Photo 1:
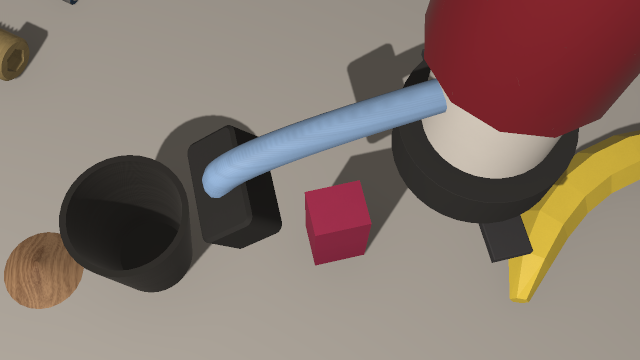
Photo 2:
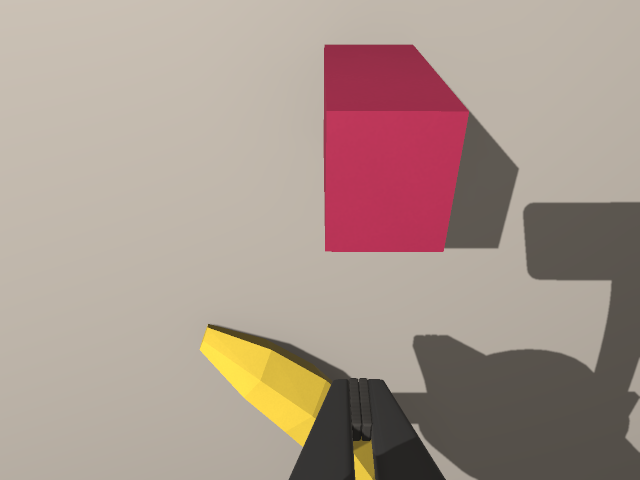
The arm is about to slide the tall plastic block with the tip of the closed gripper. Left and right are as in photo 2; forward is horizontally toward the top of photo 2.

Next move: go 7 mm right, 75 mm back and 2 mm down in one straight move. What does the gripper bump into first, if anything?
Nothing
